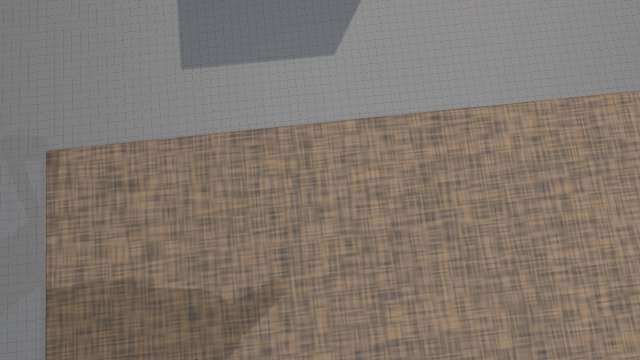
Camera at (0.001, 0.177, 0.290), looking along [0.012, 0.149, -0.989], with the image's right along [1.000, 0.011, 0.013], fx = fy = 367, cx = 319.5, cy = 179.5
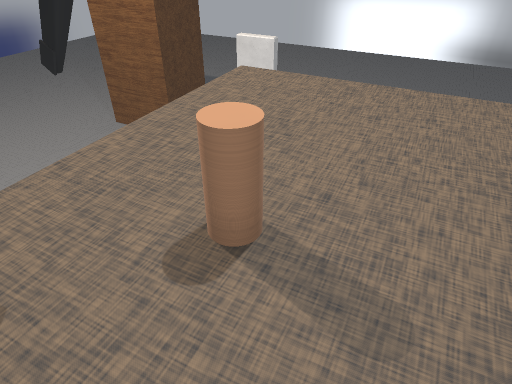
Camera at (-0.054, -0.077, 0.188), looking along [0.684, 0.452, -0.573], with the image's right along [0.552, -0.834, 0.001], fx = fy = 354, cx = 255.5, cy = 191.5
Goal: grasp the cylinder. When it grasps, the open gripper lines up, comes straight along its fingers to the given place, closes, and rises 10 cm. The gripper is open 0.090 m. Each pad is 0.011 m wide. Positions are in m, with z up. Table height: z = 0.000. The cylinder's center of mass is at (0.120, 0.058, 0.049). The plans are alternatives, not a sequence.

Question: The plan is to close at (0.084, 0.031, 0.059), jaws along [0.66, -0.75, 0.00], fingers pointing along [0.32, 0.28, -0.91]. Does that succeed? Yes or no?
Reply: No

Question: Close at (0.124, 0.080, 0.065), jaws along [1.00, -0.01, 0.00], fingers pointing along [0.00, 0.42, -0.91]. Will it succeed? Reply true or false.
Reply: true

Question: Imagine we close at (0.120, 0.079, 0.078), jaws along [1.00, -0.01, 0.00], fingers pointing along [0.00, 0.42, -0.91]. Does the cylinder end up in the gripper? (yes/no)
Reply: yes
